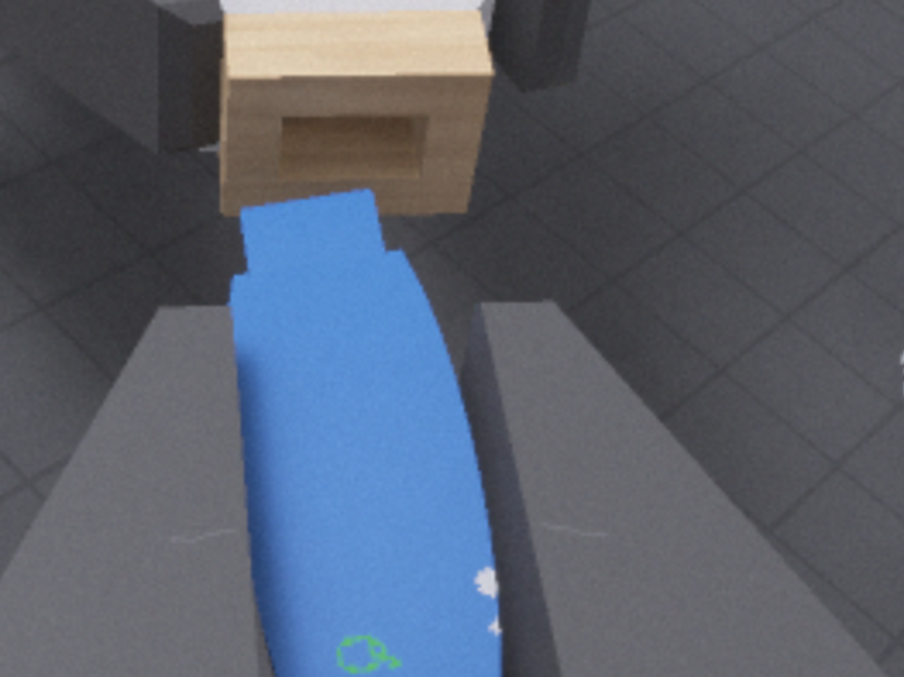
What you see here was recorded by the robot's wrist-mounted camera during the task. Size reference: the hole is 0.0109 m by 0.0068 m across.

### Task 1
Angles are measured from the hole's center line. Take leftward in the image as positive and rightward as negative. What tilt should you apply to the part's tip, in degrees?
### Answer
-3.2°

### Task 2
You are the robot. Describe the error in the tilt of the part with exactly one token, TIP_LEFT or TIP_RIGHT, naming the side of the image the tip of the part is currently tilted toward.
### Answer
TIP_LEFT

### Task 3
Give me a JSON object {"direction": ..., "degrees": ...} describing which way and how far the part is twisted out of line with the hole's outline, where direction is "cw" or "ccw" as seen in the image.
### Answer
{"direction": "ccw", "degrees": 8.3}

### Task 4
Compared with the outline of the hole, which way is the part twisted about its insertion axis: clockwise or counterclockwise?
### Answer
It's twisted counterclockwise.

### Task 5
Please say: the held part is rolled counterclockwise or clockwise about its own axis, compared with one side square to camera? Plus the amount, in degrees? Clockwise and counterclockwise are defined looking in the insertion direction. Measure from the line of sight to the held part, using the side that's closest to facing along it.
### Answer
clockwise, 1.8°

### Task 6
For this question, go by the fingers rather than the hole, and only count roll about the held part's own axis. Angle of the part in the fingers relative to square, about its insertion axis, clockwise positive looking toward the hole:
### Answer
-8.1°

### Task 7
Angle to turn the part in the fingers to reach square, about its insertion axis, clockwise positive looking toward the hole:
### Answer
+8.1°

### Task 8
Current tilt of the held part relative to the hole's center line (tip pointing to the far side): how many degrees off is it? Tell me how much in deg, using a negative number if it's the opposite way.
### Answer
-6.2

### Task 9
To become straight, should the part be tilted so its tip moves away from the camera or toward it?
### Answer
It should be tilted so its tip moves away from the camera.

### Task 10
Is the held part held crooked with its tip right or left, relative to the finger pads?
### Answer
left

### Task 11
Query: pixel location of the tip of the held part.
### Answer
(308, 220)

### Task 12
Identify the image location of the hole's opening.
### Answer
(352, 148)

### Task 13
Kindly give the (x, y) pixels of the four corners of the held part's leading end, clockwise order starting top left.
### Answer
(242, 208), (368, 189), (371, 231), (249, 249)

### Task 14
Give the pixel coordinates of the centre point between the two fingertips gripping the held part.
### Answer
(346, 358)

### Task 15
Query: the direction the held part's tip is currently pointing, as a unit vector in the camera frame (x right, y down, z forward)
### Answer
[-0.08, -0.80, 0.60]

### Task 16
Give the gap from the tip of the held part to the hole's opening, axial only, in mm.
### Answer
6.7 mm

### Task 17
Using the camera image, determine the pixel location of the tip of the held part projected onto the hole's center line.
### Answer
(360, 214)

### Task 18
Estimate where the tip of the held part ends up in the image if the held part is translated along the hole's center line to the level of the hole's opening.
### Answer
(301, 154)
